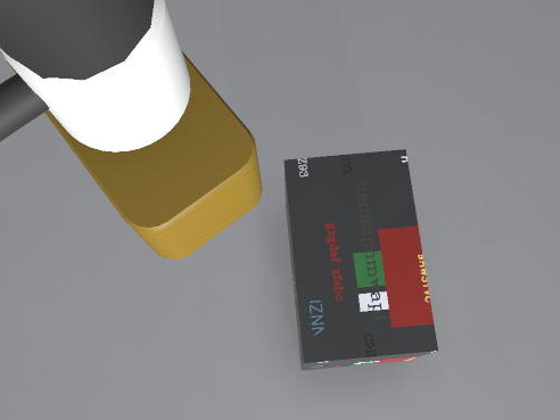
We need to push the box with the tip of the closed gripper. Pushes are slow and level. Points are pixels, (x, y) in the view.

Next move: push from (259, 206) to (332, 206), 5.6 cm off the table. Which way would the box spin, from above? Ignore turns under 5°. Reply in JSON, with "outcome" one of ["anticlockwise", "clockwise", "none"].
{"outcome": "clockwise"}
